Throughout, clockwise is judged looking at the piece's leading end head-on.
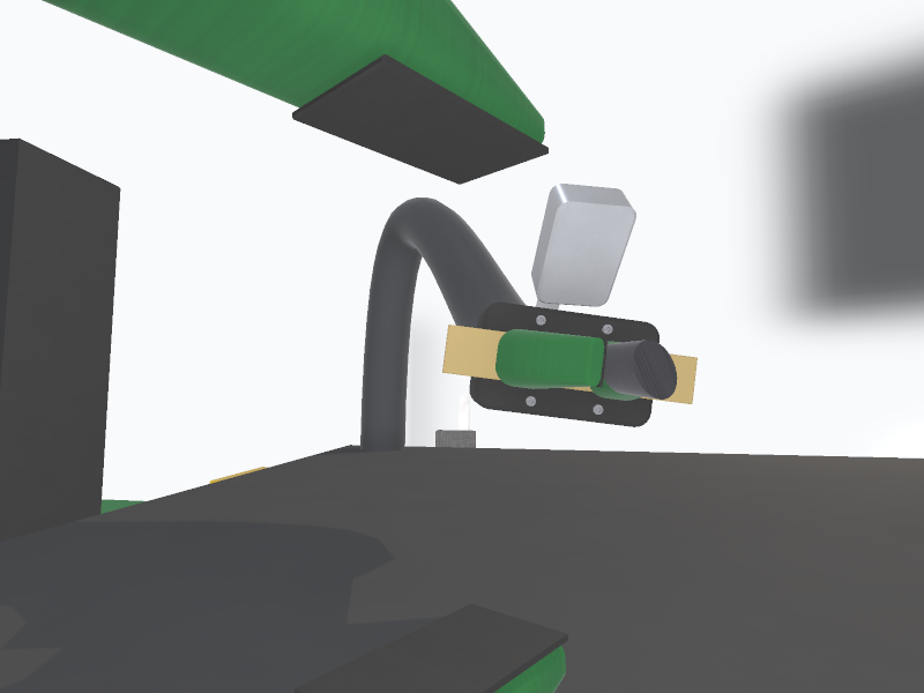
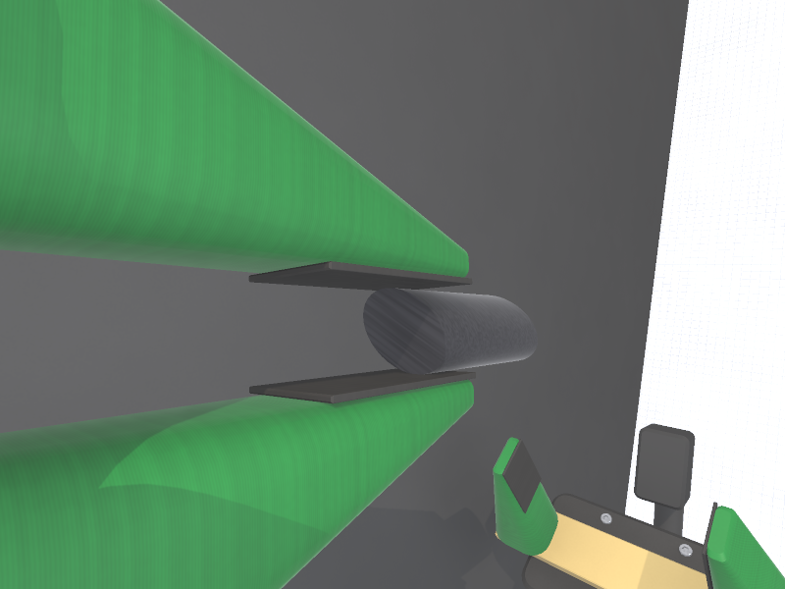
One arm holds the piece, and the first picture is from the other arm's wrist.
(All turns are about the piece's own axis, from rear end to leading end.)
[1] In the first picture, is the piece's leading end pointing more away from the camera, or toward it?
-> Toward
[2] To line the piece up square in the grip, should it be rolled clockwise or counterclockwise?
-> Clockwise
